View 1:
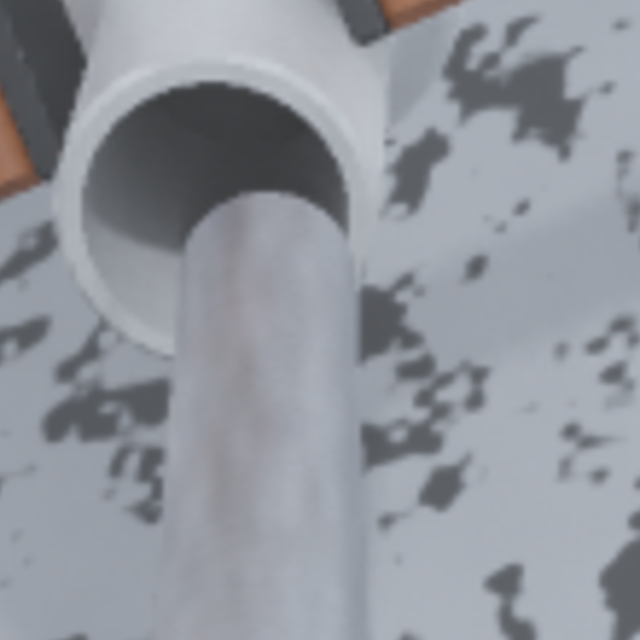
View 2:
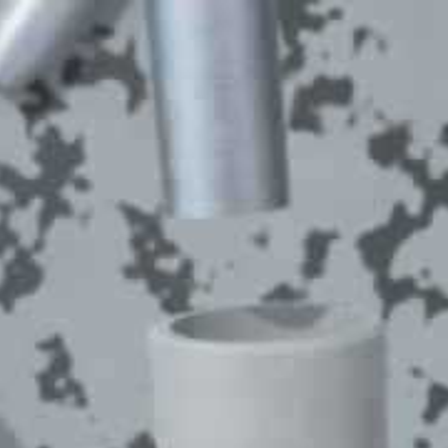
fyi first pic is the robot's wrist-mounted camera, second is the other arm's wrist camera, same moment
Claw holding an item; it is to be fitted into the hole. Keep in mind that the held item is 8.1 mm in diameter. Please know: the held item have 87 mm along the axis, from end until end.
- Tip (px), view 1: (267, 279)
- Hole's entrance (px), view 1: (215, 216)
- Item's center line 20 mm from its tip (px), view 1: (264, 447)
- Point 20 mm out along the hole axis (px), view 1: (188, 373)
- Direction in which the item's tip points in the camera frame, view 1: [-0.02, -0.56, 0.83]
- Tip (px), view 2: (227, 209)
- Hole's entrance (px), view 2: (267, 322)
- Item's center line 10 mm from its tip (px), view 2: (214, 43)
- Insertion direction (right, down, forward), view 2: [0.03, 0.93, 0.36]
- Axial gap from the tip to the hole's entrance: 7.0 mm
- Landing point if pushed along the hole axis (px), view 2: (233, 318)
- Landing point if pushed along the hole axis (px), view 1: (274, 227)
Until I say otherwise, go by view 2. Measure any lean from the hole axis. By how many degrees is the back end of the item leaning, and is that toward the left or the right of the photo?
2°, toward the left.
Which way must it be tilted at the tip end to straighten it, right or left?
left
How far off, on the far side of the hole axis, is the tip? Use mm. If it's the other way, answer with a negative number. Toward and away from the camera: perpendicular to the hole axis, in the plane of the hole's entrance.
1.7
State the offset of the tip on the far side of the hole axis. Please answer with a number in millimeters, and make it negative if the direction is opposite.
1.7
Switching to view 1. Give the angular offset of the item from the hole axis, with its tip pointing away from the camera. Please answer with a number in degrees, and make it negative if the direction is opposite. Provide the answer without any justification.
0
